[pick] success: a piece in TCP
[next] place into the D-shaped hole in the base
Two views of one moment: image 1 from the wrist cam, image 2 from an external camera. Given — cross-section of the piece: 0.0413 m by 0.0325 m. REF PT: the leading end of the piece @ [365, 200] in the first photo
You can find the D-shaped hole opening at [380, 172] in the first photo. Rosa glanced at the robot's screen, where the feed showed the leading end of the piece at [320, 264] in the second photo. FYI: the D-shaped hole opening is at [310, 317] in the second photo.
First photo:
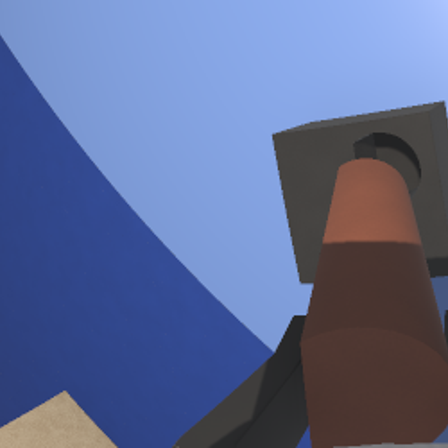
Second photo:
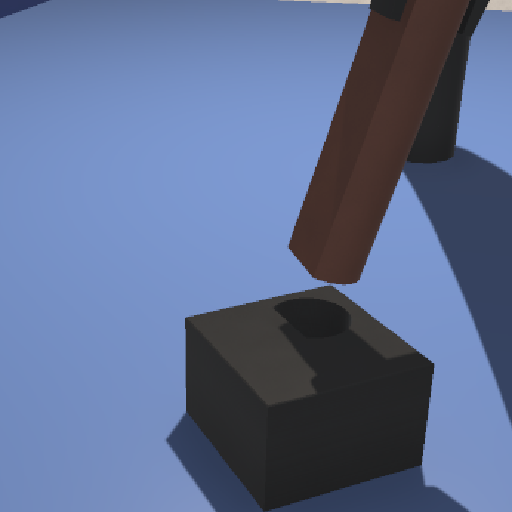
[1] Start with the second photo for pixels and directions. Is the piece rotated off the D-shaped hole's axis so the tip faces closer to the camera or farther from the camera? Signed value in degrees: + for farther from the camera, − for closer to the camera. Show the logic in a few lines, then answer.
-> If it were straight, the piece would be seen about 64° from end-on
It's seen about 69° from end-on
Its back end leans 69 - 64 = 5° farther from the camera, so its tip points closer to the camera
Answer: -5
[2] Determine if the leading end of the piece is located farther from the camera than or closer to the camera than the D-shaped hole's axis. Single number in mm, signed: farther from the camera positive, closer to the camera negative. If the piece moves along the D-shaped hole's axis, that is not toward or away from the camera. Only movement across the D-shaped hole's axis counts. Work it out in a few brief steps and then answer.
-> The second photo: tip at [320, 264], D-shaped hole at [310, 317]
The first photo: tip at [365, 200], D-shaped hole at [380, 172]
Let g be the gap along the axis, d the offset away from the second photo's camera, and s the offset to the right in the second photo
s ≈ 3.8 mm
In the second photo it looks 27.4 mm out along the axis: 0.87 g + 0.49 d = 27.4
In the first photo it looks 14.2 mm out along the axis: 0.33 g - 0.85 d - 0.4 s = 14.2
Solving: g = 34.4 mm, d = -5.1 mm
Answer: -5.1
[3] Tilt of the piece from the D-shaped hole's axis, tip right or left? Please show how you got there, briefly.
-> Tip at [320, 264]
50 mm back along its center line: [353, 174]
If it were straight, that would be at [325, 172]
The difference has a component of 28.1 px right
At about 2.11 px/mm, that's 28.1 / 2.11 = 13.3 mm
Its back end leans asin(13.3 / 50) = 15° that way, so its tip points left
Answer: left
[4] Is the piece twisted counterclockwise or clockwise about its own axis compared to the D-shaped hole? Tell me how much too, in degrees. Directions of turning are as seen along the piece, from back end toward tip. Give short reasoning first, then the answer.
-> Across its tip, its midline runs from [292, 261] to [348, 267]
Matched to the D-shaped hole, that would run from [294, 263] to [346, 265]
So it's rolled about 8° clockwise
Answer: clockwise, 8 degrees
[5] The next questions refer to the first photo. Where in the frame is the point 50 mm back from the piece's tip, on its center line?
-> [365, 239]
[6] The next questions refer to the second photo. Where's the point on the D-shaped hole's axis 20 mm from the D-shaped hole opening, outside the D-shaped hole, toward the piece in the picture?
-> [311, 284]
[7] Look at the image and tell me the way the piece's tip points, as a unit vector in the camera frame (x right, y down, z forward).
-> [-0.22, 0.88, 0.43]
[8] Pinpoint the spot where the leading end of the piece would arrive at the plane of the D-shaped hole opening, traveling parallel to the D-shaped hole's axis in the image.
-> [317, 322]
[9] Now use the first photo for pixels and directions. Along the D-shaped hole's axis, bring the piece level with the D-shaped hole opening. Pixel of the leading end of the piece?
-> [383, 183]
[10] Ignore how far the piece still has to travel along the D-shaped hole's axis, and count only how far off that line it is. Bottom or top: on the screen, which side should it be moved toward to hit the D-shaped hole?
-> top
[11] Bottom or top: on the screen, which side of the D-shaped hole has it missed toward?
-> bottom
